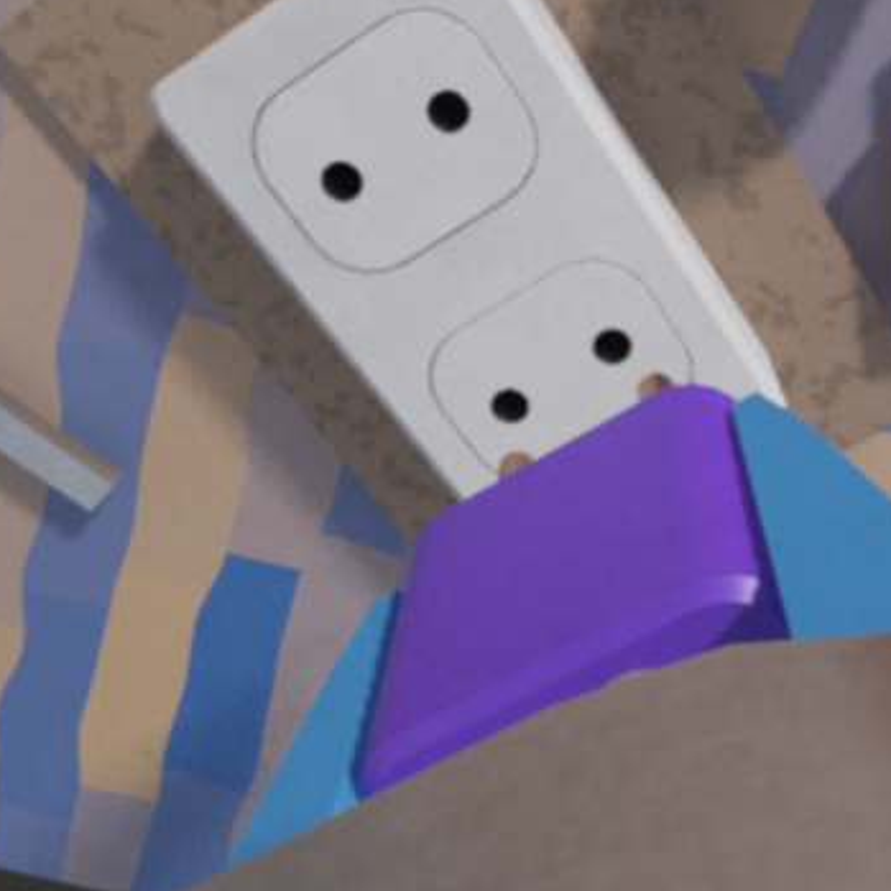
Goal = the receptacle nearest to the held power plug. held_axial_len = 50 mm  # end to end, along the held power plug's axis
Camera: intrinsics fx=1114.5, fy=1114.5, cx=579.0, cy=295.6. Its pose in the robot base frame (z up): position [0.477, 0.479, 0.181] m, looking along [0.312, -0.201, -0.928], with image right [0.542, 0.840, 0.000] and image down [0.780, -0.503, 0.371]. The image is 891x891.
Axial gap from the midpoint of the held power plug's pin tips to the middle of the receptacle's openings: 41.6 mm
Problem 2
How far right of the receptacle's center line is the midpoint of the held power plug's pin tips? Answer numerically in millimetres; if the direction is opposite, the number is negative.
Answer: +3.5
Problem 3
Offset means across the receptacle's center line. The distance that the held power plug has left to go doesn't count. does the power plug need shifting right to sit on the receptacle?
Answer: no
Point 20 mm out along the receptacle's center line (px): (558, 440)
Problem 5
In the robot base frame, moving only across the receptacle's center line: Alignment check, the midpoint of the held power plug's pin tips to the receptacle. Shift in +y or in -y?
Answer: -y
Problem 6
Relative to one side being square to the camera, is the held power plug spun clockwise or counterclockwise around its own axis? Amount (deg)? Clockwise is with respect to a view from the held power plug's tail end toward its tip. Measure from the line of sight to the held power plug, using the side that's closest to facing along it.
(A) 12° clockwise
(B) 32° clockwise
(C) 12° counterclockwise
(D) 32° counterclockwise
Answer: D
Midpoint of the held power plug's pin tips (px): (585, 427)
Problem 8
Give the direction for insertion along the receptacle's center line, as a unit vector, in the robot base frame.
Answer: [0.00, 0.00, -1.00]
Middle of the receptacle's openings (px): (560, 376)
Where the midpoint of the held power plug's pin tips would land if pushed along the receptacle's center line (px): (584, 294)
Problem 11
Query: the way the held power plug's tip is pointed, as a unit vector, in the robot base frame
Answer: [0.00, 0.00, -1.00]
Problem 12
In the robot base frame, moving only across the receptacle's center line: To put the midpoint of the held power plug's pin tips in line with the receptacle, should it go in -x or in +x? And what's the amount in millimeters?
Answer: 9.5 mm +x
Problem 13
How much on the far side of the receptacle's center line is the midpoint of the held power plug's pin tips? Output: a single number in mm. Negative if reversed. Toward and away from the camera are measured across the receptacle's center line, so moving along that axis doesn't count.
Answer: -13.8
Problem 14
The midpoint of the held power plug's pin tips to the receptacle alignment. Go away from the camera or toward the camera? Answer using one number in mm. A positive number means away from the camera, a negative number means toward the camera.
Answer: +13.8
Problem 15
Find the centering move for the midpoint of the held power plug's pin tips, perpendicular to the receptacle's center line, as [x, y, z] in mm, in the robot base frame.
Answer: [9.5, -10.6, 0.0]
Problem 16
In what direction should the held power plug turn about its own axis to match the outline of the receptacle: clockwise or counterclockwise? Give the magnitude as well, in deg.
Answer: 0°
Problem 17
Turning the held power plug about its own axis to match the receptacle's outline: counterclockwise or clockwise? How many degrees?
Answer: 0°
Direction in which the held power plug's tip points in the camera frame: [0.00, -0.37, 0.93]
